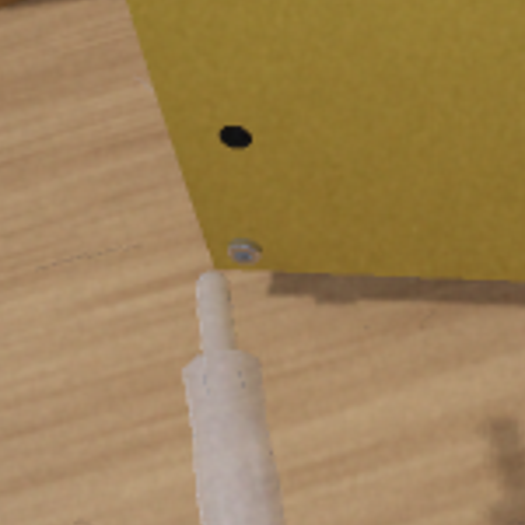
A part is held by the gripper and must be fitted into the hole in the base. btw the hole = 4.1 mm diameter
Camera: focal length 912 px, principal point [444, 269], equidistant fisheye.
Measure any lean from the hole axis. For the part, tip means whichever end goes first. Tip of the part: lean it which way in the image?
Right
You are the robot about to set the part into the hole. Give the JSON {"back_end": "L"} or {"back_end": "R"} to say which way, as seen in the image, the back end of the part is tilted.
{"back_end": "R"}
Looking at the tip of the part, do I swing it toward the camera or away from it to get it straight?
Toward
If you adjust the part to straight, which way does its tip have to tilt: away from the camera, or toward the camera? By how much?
Toward the camera, 6.5 degrees
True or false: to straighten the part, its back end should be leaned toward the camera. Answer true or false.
false
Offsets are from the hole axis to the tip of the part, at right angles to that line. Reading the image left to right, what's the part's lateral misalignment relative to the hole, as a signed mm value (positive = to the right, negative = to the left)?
+1 mm
